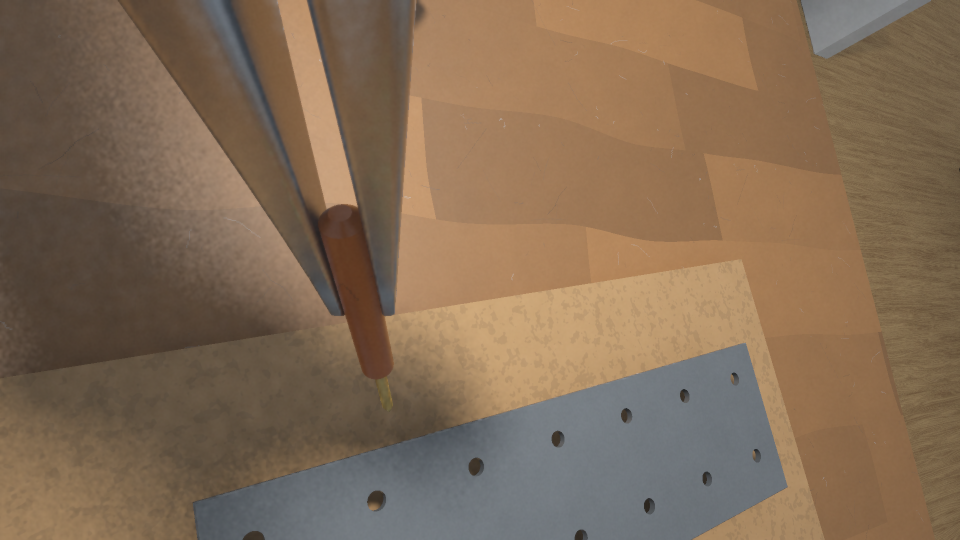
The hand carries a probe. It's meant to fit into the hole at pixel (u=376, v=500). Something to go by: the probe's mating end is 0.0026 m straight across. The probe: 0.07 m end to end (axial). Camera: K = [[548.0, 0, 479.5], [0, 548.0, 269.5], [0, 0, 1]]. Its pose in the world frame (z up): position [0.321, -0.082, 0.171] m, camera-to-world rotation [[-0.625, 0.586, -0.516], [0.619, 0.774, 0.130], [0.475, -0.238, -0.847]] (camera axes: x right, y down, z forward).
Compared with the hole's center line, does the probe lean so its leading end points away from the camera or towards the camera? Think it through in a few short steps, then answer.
Leading end at (389, 411)
50 mm back along its center line: (359, 294)
If it were straight, that would be at (489, 405)
The difference has a component of 130.5 px towards the camera
At about 5.56 px/mm, that's 130.5 / 5.56 = 23.5 mm
Its tail end leans asin(23.5 / 50) = 28° that way, so its leading end points away from the camera
So: away
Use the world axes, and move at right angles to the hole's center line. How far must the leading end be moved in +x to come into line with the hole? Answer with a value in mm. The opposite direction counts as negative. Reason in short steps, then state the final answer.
Move down in the image ≈ 21.3 mm, along [0.81, 0.58, 0.00]
Move away from the camera ≈ 6.8 mm, along [-0.58, 0.81, 0.00]
x: 21.3 × 0.81 + 6.8 × -0.58 = 13.3 mm
So: +13.3
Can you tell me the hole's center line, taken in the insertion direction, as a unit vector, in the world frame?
[0.00, 0.00, -1.00]
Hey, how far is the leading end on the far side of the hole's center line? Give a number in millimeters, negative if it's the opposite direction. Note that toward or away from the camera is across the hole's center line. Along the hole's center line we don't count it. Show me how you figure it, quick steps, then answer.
Leading end at (389, 411), hole at (376, 500)
Gap along the axis ≈ 15.6 mm
Pushed straight in, it lands at (369, 412)
Its miss has a component of 24.7 px towards the camera
Scale that way ≈ 3.64 px/mm
Offset = 24.7 / 3.64 = 6.8 mm
So: -6.8
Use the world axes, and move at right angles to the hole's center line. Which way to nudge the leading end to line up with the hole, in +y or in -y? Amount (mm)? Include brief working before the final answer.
Move down in the image ≈ 21.3 mm, along [0.81, 0.58, 0.00]
Move away from the camera ≈ 6.8 mm, along [-0.58, 0.81, 0.00]
y: 21.3 × 0.58 + 6.8 × 0.81 = 17.9 mm
So: 17.9 mm +y
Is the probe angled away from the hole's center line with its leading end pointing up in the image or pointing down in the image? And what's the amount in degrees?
17 degrees down
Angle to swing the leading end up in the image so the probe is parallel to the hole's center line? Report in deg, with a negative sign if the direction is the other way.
+17
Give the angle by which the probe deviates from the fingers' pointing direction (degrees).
0
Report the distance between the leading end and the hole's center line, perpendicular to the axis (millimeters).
22.4
